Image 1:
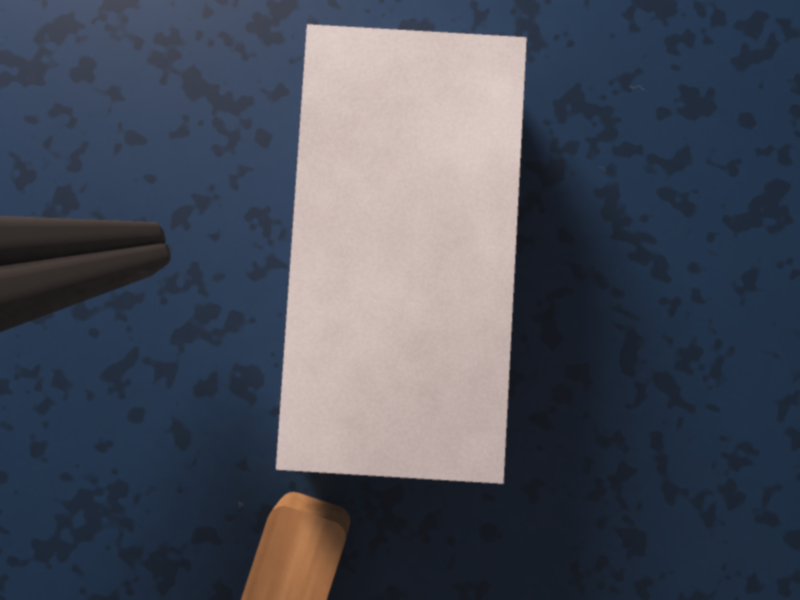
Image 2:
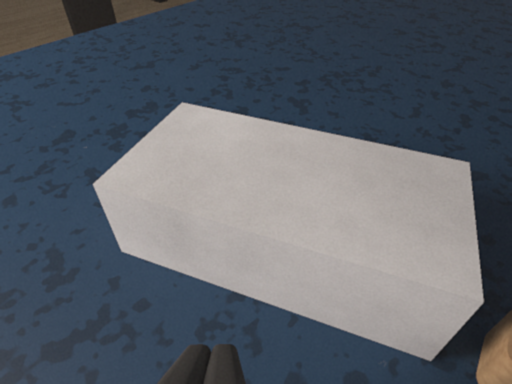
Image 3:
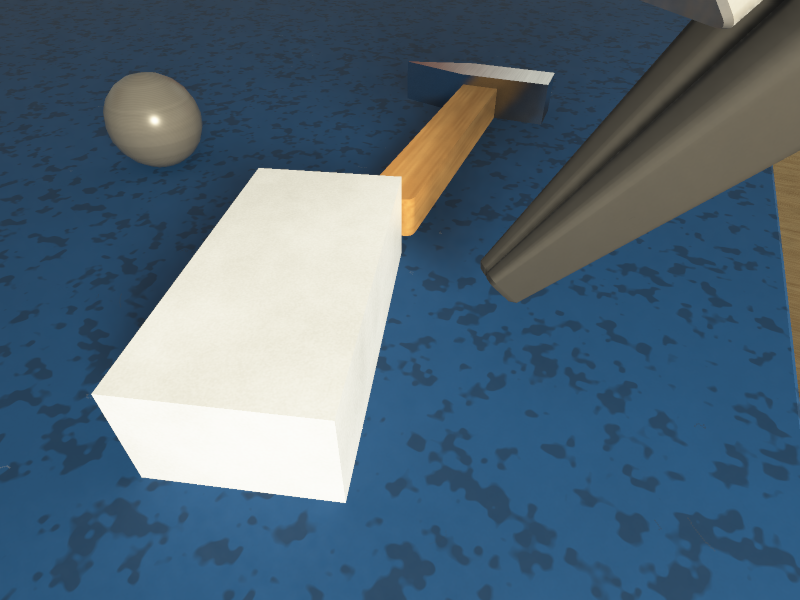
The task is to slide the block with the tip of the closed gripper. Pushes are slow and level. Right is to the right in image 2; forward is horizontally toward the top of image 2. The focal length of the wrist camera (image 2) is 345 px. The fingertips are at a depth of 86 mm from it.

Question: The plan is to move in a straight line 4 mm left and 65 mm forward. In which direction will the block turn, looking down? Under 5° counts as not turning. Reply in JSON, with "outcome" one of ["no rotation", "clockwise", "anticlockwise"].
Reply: {"outcome": "clockwise"}

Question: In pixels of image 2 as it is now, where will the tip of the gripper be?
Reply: (216, 193)

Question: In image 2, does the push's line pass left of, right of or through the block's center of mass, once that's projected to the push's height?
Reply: Left of it

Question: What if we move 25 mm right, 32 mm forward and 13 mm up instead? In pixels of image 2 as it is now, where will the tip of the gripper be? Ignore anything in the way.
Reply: (304, 238)

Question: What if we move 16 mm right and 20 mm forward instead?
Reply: (274, 300)

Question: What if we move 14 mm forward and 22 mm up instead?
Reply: (211, 275)
